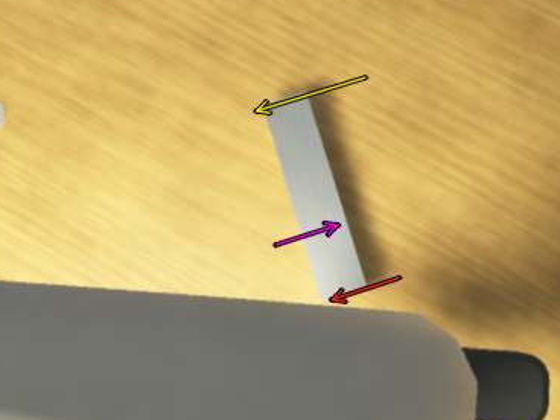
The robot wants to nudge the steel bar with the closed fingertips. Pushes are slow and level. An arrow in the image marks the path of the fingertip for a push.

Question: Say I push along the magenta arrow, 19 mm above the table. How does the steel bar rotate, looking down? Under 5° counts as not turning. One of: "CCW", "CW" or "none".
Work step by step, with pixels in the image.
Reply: The push goes from (275, 245) to (337, 225).
In the image, it goes mostly right.
The center of mass is at (315, 197).
The push's line passes below the center of mass.
Pushing right, below the center of mass, turns it counterclockwise.
Answer: CCW
